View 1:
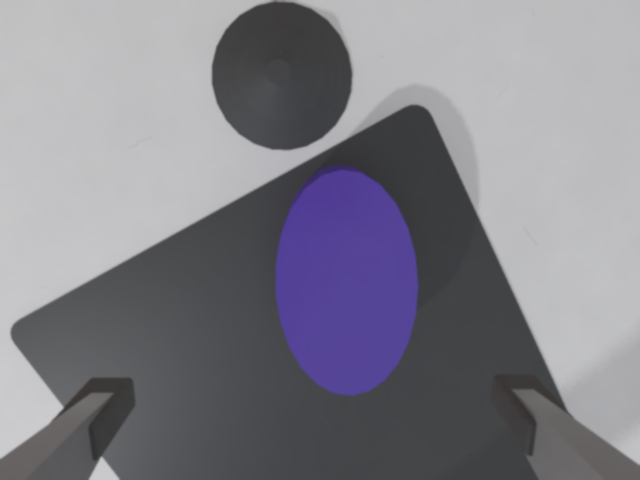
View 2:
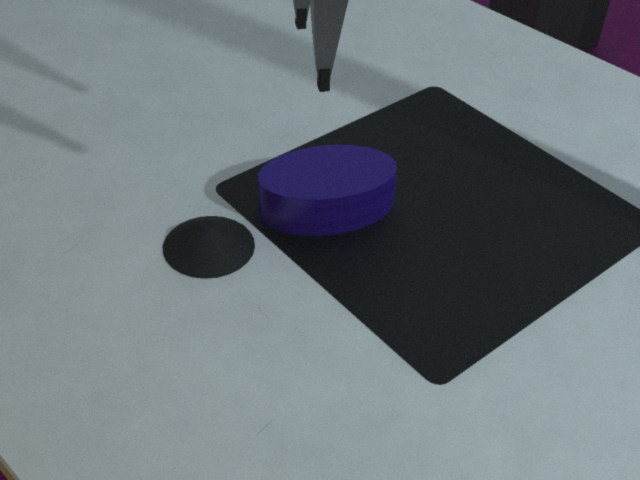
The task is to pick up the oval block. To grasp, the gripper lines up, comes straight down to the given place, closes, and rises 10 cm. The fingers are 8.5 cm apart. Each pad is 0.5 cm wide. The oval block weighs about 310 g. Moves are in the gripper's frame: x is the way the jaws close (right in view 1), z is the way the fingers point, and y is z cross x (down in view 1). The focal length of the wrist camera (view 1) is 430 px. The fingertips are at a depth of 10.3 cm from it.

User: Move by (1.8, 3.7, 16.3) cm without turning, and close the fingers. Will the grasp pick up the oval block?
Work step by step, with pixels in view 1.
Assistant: Open fingertips: (274, 294) and (409, 294)
Their height above the table: 1.2 cm
Way in: clear.
The fingers overlap it by 3.1 cm from their tips.
Width at the pads: 7.6 cm
Once gripped, the pads press on it about 5° from head-on.
Weight: about 310 g
Center of mass: (344, 277), 1.4 cm horizontally from the middle of where it's gripped
The pads can hold that.
Answer: Yes
